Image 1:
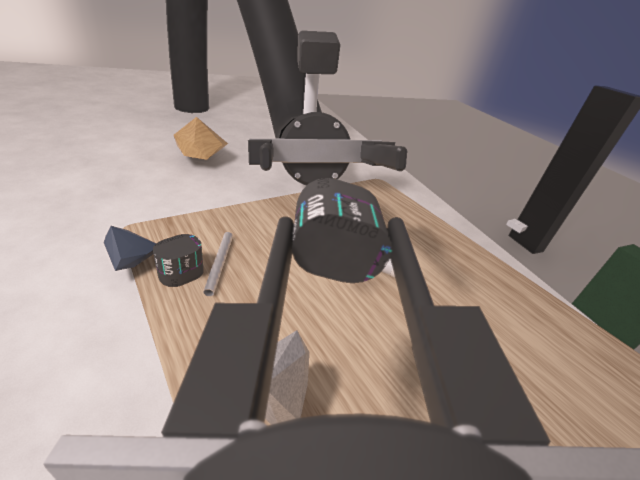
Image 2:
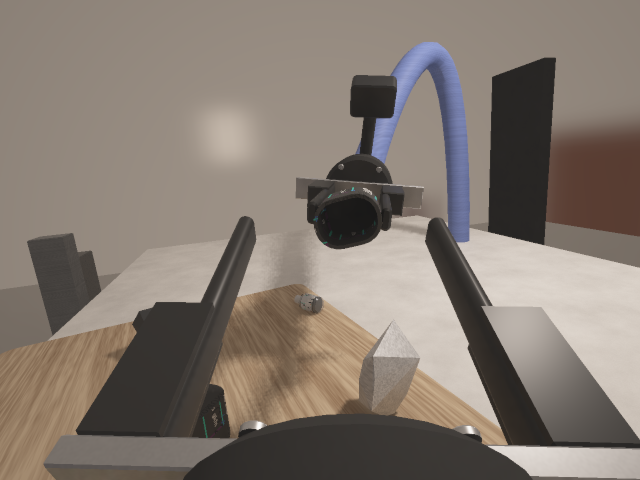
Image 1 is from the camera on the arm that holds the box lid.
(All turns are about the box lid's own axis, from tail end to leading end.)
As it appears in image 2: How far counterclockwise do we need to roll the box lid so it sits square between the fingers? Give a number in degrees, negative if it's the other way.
-19
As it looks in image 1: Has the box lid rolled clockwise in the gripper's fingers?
Yes
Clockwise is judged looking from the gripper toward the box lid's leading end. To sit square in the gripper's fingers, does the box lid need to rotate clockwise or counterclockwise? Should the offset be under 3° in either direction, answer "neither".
Counterclockwise
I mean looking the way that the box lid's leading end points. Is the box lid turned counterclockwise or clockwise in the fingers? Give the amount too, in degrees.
Clockwise, 19°
